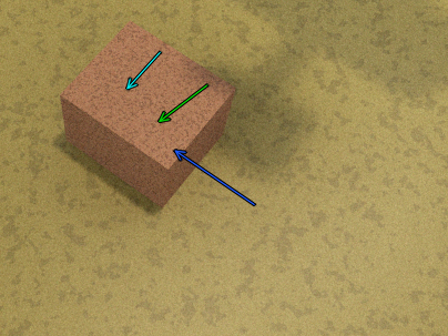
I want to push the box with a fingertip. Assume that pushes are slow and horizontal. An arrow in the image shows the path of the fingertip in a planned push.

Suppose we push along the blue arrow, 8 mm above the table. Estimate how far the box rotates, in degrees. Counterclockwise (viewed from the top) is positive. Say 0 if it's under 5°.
0
